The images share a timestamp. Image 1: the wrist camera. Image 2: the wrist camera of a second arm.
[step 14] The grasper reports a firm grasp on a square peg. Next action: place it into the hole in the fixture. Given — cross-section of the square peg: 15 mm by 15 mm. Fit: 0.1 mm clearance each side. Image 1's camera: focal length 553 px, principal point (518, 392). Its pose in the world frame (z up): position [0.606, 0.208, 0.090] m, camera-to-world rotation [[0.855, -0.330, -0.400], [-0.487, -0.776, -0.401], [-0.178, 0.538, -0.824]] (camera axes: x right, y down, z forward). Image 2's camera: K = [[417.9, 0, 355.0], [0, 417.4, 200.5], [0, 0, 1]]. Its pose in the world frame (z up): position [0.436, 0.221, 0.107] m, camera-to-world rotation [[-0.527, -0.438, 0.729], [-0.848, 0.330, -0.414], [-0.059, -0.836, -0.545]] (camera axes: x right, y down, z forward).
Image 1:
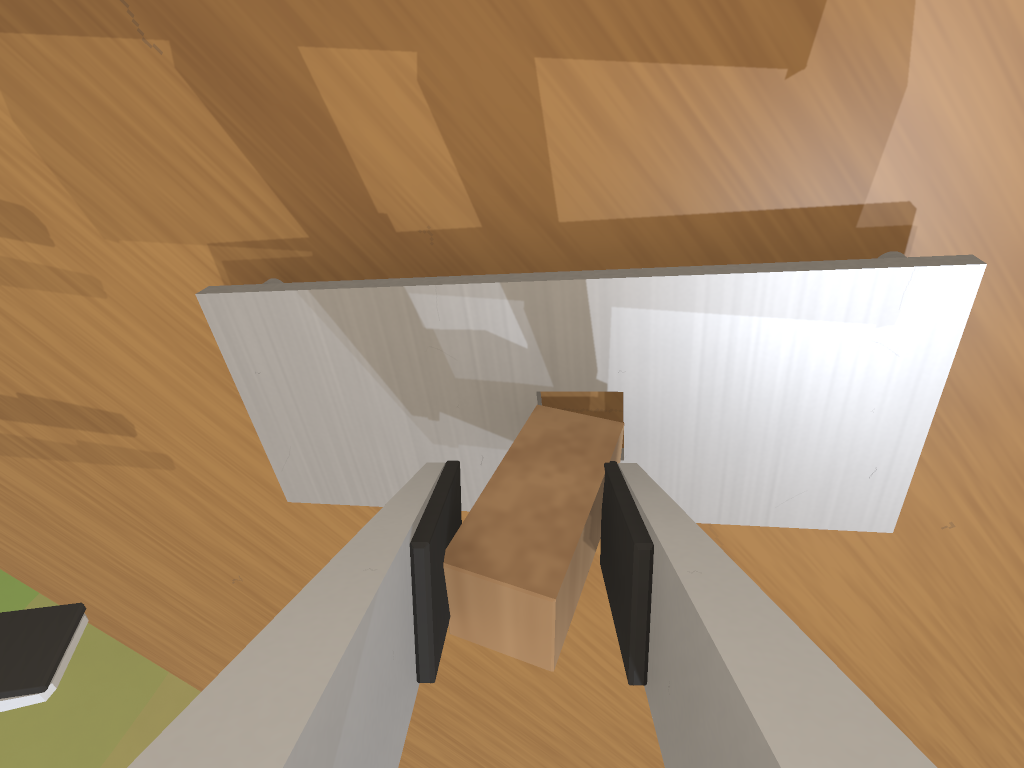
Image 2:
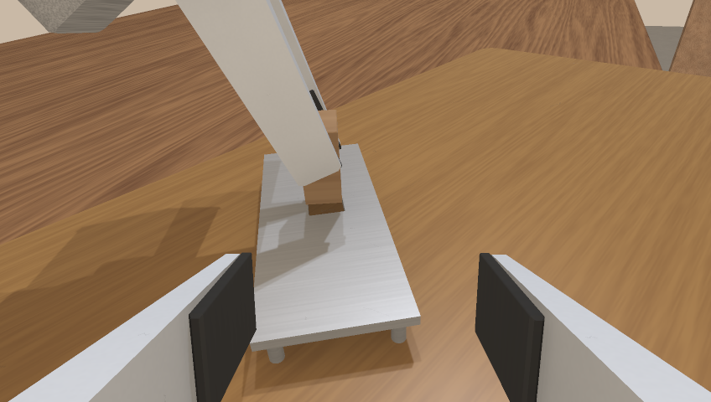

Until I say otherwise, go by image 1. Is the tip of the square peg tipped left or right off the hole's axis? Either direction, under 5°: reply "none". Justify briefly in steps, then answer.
Tip at (578, 447)
30 mm back along its center line: (512, 585)
If it were straight, that would be at (557, 592)
The difference has a component of 45.5 px left
At about 7.73 px/mm, that's 45.5 / 7.73 = 5.9 mm
Its rear end leans asin(5.9 / 30) = 11° that way, so its tip points right
=> Right

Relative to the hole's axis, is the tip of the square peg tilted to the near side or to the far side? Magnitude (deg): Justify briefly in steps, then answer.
If it were straight, the square peg would be seen about 39° from end-on
It's seen about 42° from end-on
Its rear end leans 42 - 39 = 3° to the far side, so its tip points to the near side
=> 3° to the near side

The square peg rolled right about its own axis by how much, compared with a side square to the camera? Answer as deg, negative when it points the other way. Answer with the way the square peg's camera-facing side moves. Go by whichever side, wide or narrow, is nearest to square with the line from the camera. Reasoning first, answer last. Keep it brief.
Across its tip, its midline runs from (537, 438) to (621, 457)
Square to the camera, that would run from (539, 428) to (618, 466)
So it's rolled about 17° left
=> -17

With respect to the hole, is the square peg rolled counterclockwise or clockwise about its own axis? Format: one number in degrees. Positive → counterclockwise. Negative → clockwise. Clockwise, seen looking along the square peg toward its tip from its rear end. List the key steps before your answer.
Across its tip, its midline runs from (537, 438) to (621, 457)
Matched to the hole, that would run from (537, 441) to (621, 454)
So it's rolled about 6° clockwise
=> -6

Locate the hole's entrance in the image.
(581, 426)

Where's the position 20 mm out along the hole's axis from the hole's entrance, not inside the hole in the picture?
(570, 504)

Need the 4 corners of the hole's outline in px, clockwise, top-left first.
(536, 391), (623, 391), (624, 460), (543, 458)

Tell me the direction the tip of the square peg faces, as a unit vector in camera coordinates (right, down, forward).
[0.37, -0.53, 0.76]

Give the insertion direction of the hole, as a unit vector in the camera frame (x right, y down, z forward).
[0.18, -0.54, 0.82]

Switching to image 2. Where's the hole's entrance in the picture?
(325, 203)

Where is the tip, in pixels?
(324, 191)

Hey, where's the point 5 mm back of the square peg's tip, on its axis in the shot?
(323, 182)

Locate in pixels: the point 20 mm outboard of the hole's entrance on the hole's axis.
(320, 162)

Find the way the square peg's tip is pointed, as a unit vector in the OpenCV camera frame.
[0.02, 0.71, 0.70]

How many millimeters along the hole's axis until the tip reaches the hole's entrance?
6.1 mm

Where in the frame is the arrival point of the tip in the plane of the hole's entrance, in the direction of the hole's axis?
(325, 203)

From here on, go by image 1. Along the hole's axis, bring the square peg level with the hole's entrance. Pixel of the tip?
(581, 426)
